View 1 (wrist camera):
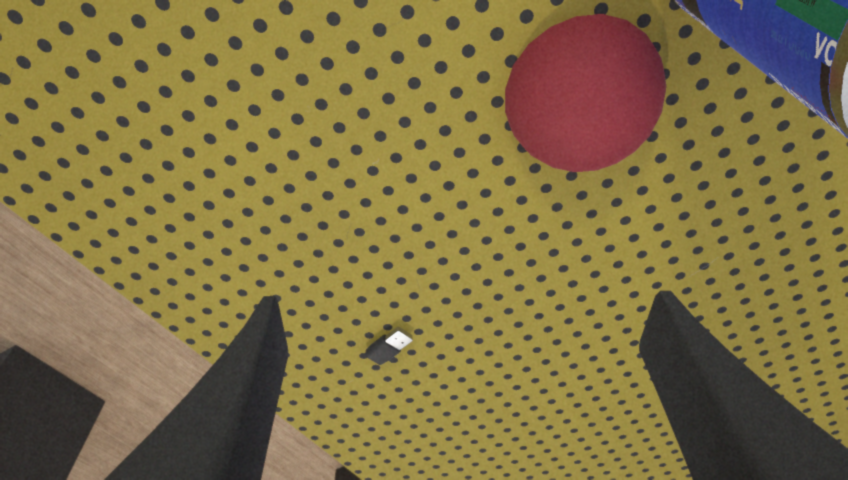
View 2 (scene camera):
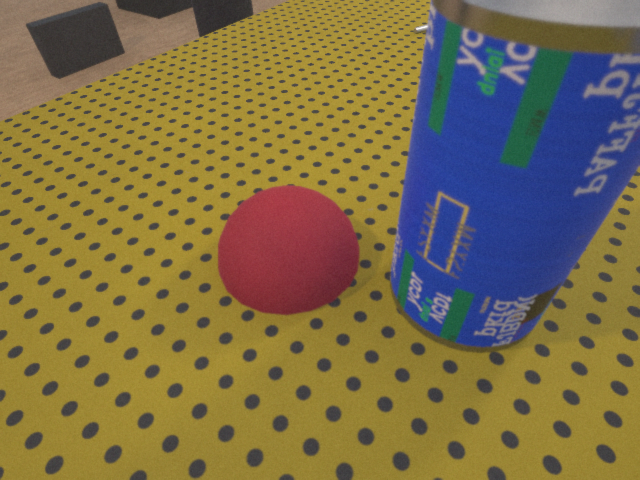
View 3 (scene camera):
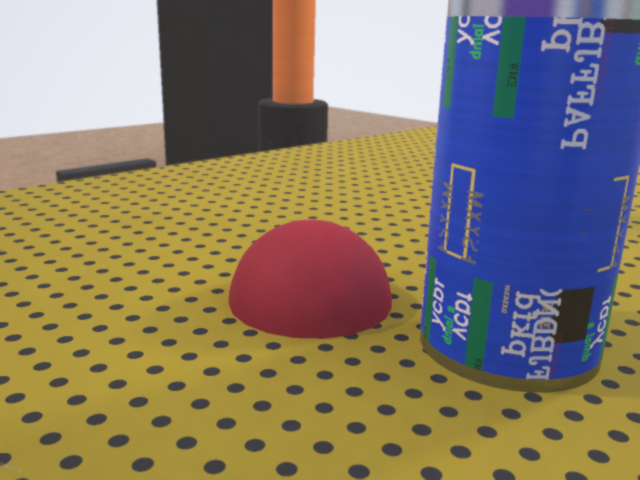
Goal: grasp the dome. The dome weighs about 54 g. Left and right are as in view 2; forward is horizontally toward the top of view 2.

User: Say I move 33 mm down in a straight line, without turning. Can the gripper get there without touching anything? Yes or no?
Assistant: Yes
